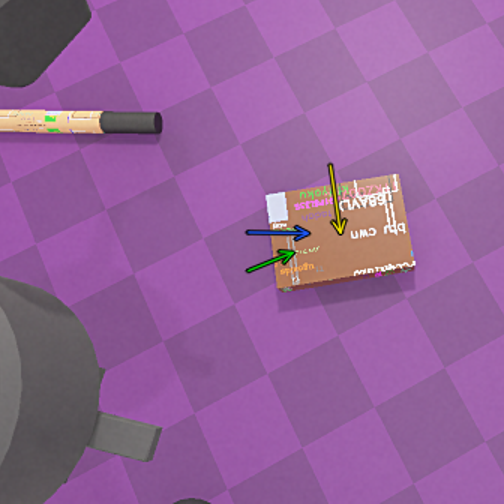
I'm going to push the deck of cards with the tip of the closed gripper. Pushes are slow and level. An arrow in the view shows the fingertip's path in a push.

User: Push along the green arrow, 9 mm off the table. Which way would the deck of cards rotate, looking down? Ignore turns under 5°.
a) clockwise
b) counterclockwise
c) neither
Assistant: c
